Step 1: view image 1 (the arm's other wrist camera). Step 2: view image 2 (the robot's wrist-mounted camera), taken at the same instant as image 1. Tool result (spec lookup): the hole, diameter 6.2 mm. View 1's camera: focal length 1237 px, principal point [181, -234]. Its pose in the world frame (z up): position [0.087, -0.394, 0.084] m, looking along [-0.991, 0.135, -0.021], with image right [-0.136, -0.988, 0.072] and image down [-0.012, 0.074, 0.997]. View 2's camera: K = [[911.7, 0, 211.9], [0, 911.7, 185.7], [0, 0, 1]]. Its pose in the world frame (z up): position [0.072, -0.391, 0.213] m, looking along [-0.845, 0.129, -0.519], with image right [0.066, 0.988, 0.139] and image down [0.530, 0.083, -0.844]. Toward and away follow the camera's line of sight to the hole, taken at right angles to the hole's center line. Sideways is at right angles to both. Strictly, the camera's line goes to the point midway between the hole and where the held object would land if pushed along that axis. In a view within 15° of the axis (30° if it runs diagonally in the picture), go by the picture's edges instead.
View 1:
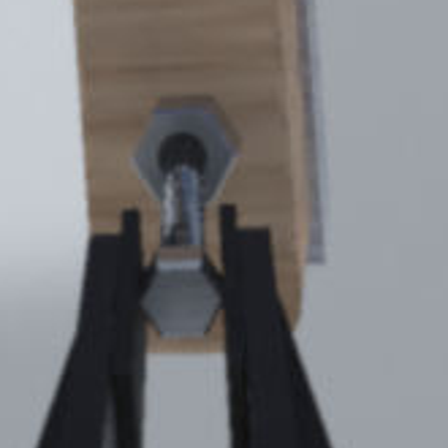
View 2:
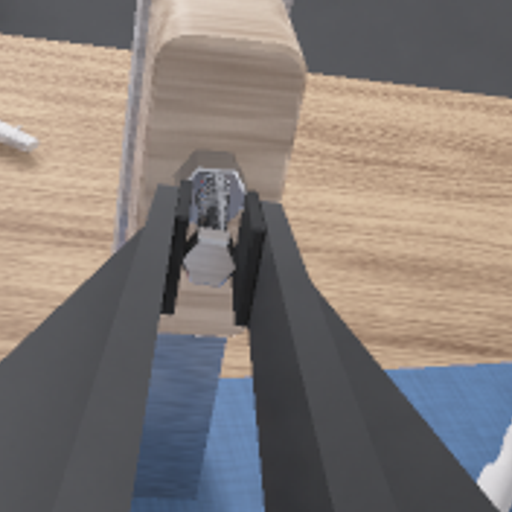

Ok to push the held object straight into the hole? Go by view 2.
Not yet. Swing the held object's tail end 5° to the right and 8° further from the camera, pivoting on its tip. Move the held object 0.7 mm to the left and 2.9 mm further from the camera. Then push it straight in.
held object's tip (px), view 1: [183, 184]
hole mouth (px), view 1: [182, 158]
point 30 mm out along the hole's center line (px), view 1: [140, 251]
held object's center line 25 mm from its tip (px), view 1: [181, 290]
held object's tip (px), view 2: [215, 185]
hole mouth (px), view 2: [212, 198]
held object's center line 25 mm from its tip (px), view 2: [209, 256]
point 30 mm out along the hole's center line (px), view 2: [225, 308]
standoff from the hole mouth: 0.5 mm
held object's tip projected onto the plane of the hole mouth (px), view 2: [214, 183]
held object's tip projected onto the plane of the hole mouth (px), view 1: [184, 183]
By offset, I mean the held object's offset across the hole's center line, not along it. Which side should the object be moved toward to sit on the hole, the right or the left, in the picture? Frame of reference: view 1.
left
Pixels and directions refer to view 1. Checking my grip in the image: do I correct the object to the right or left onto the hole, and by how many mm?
Left, 1.4 mm
